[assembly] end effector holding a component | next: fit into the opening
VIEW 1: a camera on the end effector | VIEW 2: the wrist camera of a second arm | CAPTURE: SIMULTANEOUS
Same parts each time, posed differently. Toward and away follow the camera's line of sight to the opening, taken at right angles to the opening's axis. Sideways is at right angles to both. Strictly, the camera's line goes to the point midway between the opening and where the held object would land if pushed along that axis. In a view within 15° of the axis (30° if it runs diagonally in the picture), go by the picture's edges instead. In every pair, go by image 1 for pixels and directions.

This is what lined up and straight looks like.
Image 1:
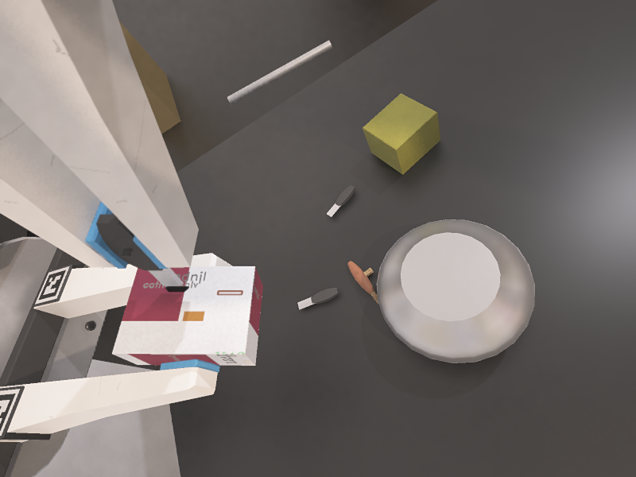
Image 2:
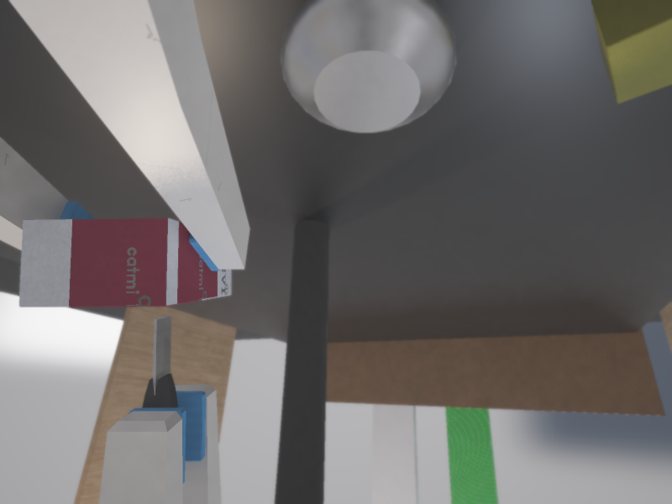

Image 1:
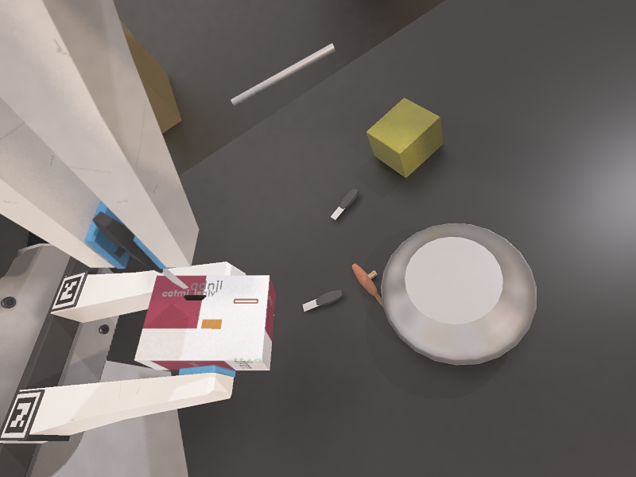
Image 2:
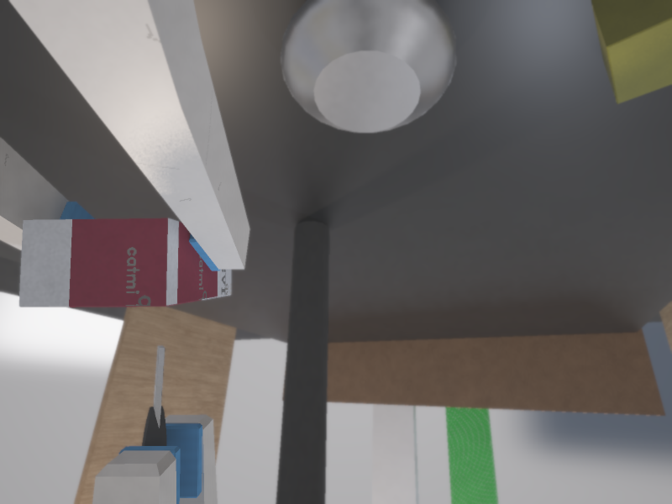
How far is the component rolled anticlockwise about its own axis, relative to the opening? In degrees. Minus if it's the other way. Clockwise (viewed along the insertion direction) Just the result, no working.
-30
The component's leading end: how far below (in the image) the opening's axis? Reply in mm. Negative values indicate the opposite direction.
-0.7
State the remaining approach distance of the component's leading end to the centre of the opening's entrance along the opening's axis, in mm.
9.4 mm

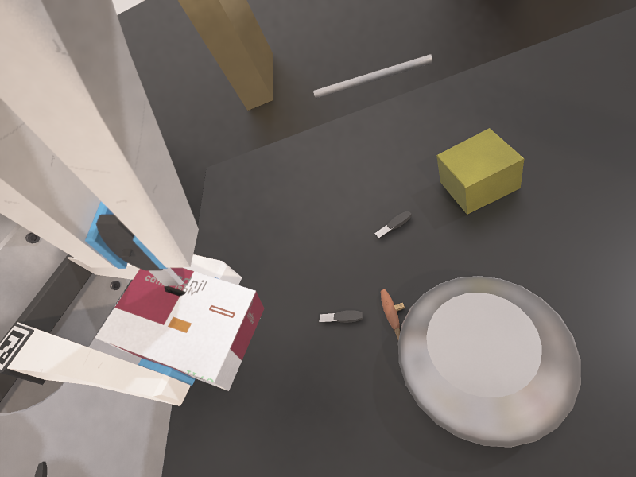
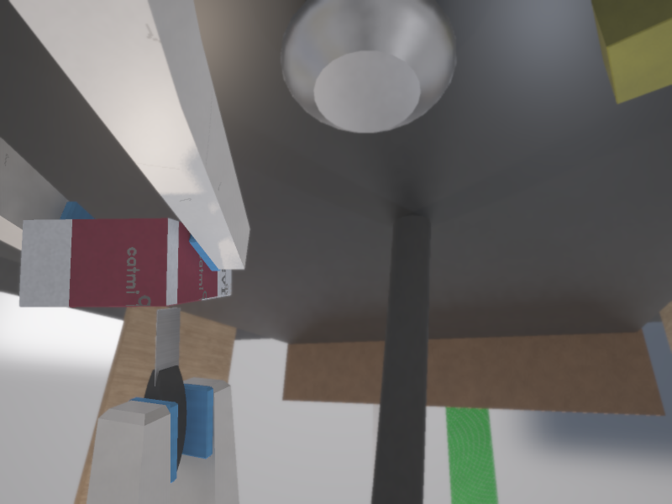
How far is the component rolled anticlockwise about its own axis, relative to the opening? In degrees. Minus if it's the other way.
18
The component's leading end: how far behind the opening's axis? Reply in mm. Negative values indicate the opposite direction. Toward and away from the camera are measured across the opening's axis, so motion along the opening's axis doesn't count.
1.1
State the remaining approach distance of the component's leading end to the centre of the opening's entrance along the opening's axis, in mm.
1.6 mm

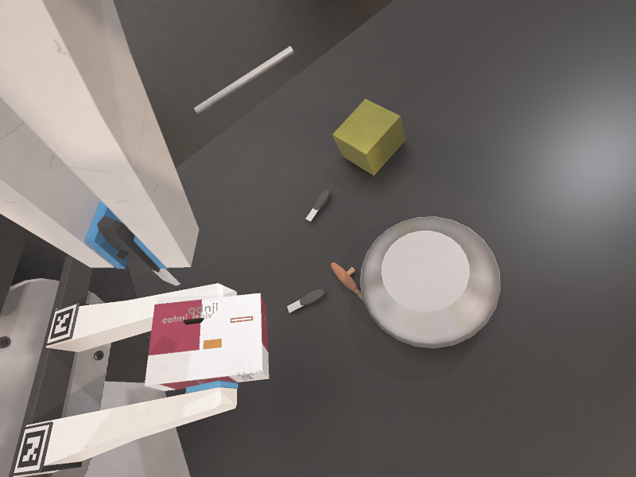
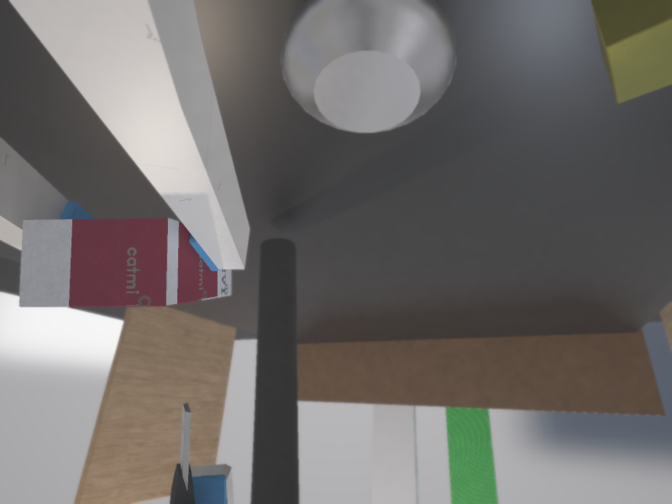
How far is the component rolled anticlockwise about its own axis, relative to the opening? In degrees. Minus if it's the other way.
-29
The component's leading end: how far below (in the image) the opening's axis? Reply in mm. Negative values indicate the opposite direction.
-5.8
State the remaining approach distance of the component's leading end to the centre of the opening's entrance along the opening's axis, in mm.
22.5 mm

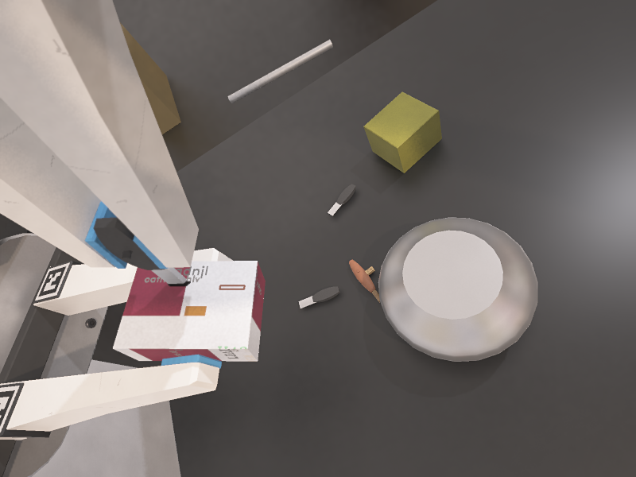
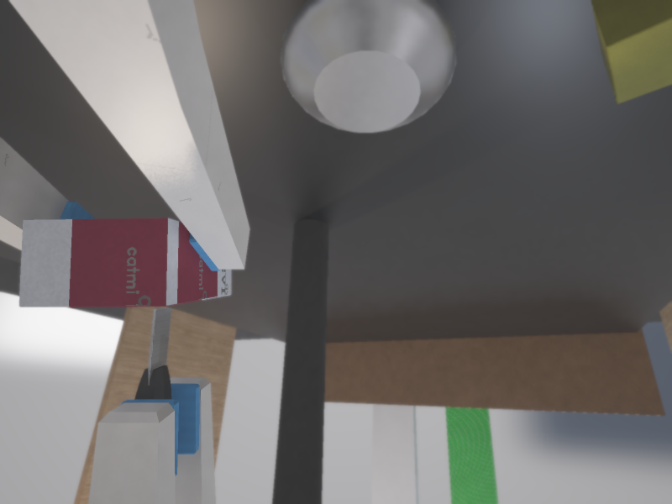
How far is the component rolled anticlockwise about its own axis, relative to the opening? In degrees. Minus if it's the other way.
1
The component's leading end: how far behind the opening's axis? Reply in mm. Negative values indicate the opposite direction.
-0.1
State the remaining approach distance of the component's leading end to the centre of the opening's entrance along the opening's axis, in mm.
1.6 mm

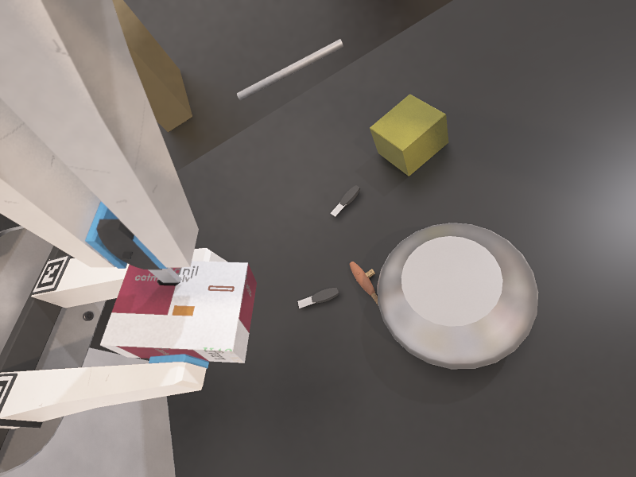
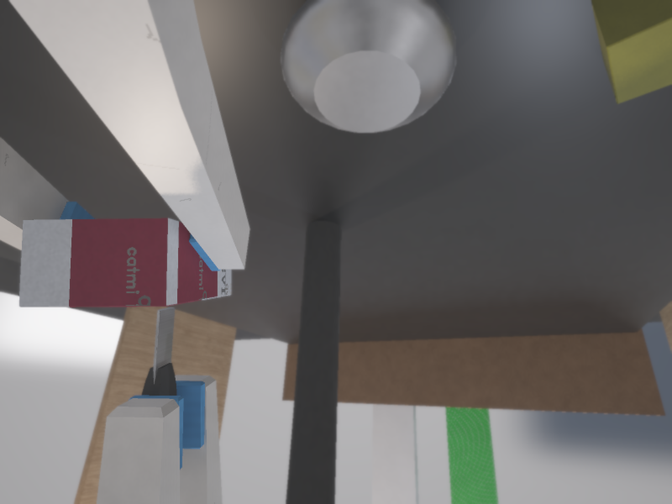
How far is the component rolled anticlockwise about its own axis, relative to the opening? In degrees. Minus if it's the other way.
2
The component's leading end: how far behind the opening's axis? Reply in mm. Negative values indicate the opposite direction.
-1.4
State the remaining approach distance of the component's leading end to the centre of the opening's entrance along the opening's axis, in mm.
1.8 mm
